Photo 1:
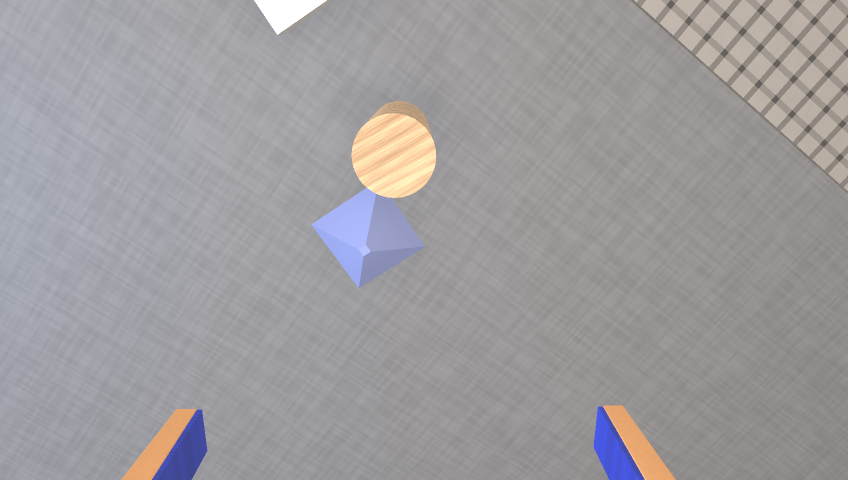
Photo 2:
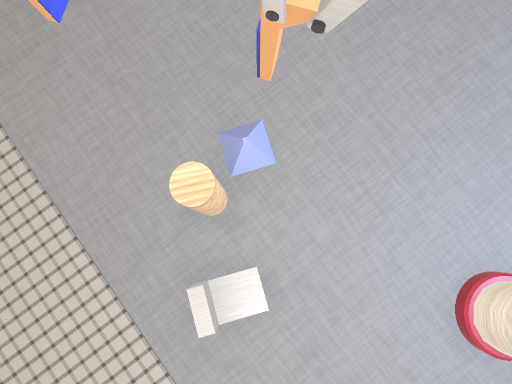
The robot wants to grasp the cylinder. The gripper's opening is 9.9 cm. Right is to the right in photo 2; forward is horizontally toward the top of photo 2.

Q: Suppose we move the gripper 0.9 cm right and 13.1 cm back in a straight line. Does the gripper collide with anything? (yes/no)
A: no
